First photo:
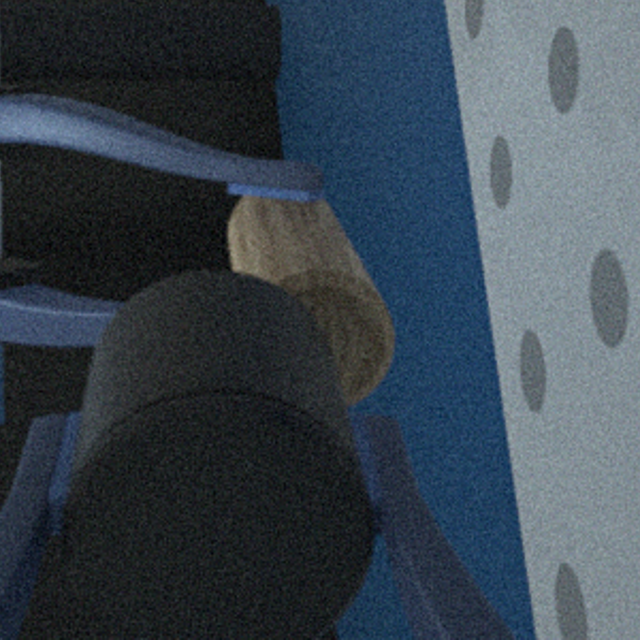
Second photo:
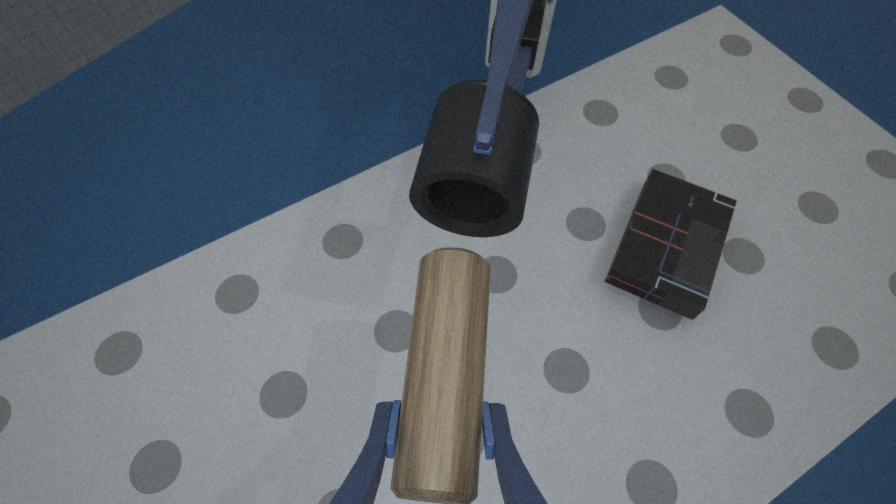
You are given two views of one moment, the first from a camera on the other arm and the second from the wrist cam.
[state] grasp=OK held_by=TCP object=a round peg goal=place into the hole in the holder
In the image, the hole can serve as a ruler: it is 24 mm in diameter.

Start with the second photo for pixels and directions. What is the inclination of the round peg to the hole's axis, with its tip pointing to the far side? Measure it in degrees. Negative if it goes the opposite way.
1.1
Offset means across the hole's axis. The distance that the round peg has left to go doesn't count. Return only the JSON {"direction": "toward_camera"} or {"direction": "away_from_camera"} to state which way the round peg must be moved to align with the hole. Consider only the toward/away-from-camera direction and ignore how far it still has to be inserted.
{"direction": "toward_camera"}
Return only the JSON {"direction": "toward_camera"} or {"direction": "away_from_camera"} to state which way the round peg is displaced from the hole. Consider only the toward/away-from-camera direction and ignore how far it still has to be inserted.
{"direction": "away_from_camera"}
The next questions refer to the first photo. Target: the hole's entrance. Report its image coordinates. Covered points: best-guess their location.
(213, 384)
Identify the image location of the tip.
(321, 346)
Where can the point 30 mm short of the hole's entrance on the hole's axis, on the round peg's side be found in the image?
(210, 295)
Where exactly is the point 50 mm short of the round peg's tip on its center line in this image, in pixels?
(290, 256)
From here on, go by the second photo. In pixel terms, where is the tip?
(455, 261)
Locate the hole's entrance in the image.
(465, 207)
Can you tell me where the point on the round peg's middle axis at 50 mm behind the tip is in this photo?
(440, 422)
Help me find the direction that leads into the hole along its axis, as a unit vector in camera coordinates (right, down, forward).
[0.21, -0.87, 0.45]
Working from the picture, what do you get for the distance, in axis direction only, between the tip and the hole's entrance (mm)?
10 mm
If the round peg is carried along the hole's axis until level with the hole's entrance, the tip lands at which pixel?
(461, 233)
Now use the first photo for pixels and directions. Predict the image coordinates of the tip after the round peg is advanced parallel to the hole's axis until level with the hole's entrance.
(329, 380)
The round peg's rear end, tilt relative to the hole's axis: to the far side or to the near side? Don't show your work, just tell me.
Far side
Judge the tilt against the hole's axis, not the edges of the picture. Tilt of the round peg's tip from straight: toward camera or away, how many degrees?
Toward, 6.8°
